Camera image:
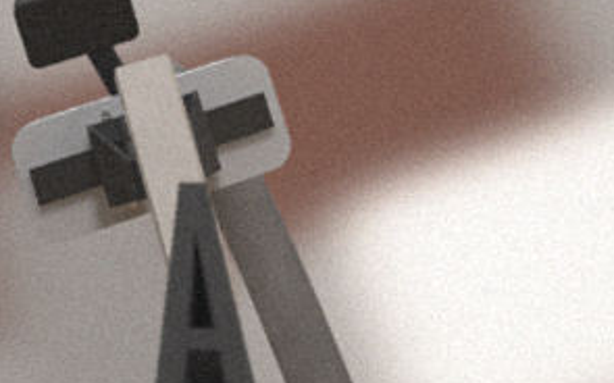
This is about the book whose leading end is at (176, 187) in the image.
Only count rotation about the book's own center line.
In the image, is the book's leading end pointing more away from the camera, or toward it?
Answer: Toward
